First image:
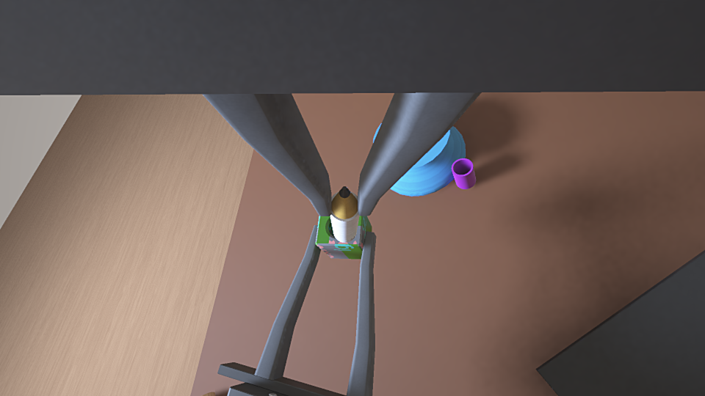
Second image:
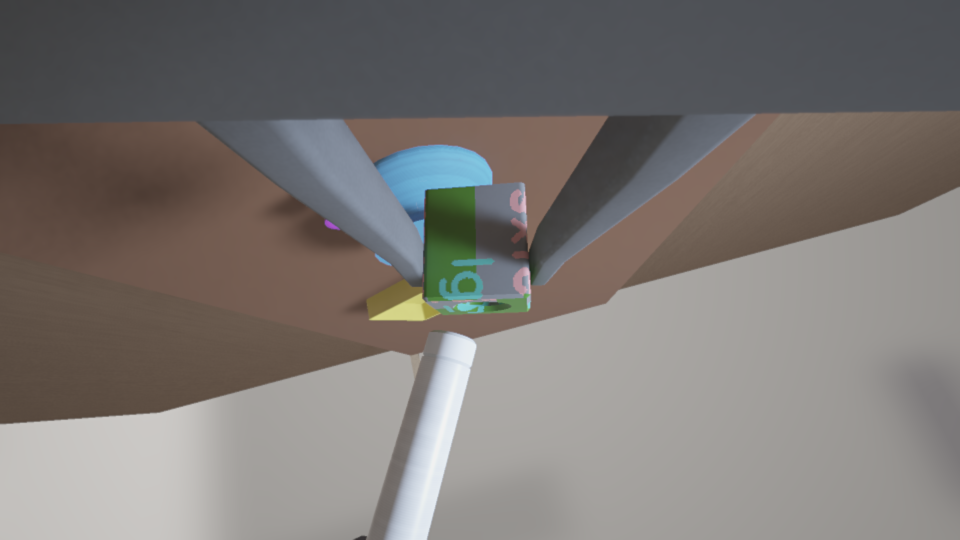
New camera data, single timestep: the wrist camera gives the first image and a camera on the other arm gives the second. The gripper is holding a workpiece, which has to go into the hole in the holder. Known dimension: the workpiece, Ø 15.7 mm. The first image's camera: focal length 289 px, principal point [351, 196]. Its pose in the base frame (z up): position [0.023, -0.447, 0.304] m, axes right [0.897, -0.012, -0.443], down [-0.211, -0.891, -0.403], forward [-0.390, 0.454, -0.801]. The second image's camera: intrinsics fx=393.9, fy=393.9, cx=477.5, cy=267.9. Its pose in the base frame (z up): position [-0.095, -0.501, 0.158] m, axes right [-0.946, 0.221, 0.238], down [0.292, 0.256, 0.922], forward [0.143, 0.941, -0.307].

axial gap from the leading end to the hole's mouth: 10.6 mm
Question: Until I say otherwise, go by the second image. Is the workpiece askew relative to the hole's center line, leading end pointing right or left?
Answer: right
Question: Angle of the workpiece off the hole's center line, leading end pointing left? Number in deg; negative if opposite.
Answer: -15.5
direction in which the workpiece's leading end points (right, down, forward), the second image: [0.25, -0.91, 0.34]
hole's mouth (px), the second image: [482, 307]
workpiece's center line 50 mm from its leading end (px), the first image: [344, 211]
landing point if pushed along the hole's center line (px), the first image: [348, 236]
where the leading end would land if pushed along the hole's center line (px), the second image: [453, 303]
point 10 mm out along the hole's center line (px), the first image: [334, 220]
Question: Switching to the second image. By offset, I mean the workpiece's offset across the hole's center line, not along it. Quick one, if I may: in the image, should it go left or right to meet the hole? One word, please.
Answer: right
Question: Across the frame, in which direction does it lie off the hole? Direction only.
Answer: left
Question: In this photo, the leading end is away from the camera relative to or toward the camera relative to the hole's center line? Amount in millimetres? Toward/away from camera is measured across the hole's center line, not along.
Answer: toward, 6.8 mm
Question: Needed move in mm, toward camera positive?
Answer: -6.8 mm
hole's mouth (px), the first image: [338, 225]
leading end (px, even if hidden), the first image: [345, 231]
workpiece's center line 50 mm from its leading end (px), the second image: [404, 510]
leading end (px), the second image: [453, 336]
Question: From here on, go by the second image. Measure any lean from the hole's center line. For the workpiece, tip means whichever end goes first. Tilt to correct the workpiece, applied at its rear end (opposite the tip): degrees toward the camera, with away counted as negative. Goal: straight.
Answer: -5.0°
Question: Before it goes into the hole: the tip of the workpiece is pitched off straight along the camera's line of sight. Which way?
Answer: Away from the lens
